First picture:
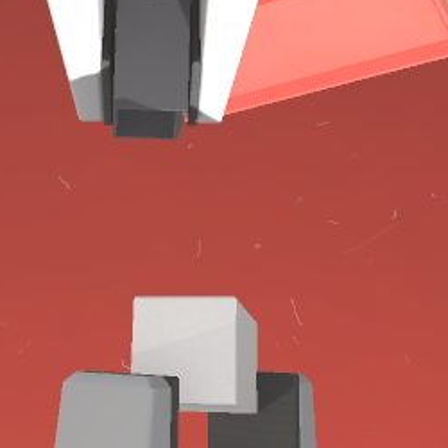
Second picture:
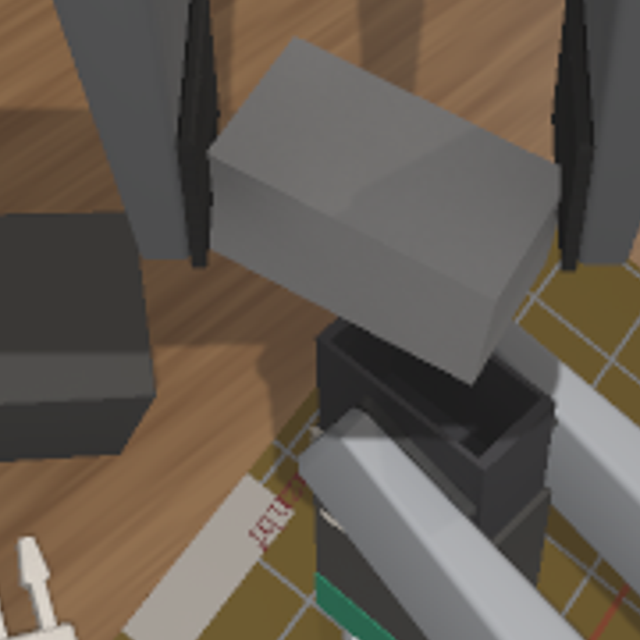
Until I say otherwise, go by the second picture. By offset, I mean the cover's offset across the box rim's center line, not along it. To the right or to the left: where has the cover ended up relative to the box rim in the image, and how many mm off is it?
To the left, 6.0 mm

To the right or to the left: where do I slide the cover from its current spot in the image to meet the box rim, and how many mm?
To the right, 6.0 mm

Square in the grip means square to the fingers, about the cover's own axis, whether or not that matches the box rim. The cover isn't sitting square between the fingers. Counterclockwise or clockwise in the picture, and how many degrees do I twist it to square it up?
Counterclockwise, 28°

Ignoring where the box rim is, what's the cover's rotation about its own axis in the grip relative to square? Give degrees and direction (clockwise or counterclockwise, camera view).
28° clockwise

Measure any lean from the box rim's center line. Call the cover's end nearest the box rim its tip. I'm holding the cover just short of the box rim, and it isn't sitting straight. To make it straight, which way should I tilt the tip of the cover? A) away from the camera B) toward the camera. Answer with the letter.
B

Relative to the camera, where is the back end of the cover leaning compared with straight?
Toward the camera

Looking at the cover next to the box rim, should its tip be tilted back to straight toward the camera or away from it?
Its tip should be tilted back toward the camera.

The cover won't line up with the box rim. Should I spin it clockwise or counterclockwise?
Spin it 15° clockwise.

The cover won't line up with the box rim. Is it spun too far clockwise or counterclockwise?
It's spun 15° too far counterclockwise.

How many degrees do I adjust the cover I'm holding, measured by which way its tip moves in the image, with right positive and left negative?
5°

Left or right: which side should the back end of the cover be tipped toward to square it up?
Left

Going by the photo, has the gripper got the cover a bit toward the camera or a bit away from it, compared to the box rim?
A bit toward the camera, 6.8 mm.

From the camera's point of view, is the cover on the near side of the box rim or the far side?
The near side.
